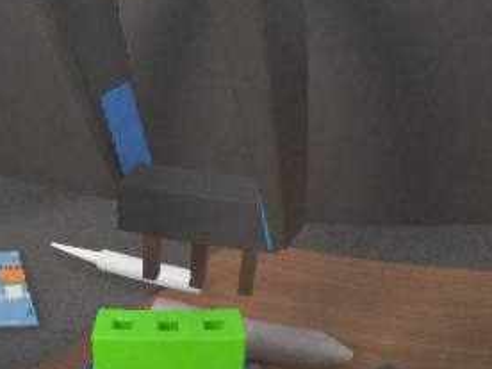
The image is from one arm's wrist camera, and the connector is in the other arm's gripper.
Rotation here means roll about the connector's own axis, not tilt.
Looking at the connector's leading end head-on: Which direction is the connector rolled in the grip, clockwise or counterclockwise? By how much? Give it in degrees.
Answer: clockwise, 25.7°
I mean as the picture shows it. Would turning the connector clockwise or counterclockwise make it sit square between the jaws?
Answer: clockwise
